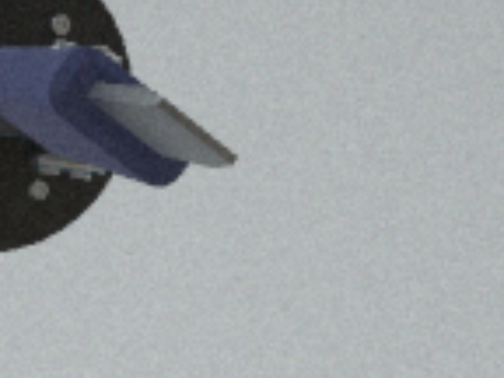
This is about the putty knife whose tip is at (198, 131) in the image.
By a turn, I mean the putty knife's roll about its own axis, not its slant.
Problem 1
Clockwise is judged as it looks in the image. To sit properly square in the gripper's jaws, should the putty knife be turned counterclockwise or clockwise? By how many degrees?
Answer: 28° counterclockwise
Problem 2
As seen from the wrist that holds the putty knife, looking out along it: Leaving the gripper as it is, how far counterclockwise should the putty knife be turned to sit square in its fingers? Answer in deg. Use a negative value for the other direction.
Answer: -28
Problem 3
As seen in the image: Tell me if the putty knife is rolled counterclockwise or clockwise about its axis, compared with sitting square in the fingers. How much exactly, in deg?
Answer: 28° clockwise
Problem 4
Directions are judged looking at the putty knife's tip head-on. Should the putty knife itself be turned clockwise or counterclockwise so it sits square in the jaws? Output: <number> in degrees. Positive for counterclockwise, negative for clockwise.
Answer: +28
